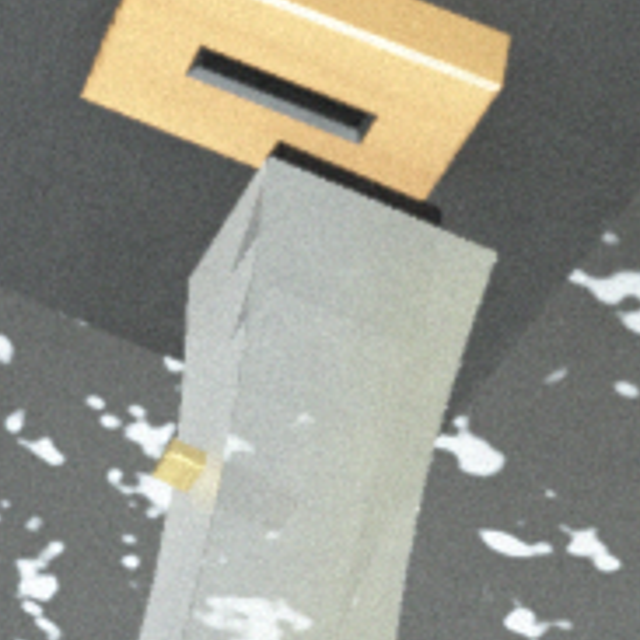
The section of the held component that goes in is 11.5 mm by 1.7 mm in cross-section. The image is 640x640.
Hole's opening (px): (280, 95)
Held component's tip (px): (353, 181)
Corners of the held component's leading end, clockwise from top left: (280, 139), (438, 207), (426, 223), (269, 156)
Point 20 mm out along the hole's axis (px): (223, 300)
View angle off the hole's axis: 41 degrees
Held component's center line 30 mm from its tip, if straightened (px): (270, 547)
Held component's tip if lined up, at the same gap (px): (257, 179)
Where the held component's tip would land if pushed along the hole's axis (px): (373, 95)
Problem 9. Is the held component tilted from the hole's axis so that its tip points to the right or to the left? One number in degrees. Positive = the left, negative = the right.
1
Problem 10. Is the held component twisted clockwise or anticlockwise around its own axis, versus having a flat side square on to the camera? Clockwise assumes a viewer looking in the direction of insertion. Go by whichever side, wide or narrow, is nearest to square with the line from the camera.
Clockwise
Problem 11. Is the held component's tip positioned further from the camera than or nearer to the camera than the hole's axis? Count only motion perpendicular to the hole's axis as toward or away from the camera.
Nearer
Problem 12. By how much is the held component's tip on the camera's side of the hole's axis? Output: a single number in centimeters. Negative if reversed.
0.18
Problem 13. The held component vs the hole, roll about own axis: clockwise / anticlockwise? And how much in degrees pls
Clockwise, 2 degrees
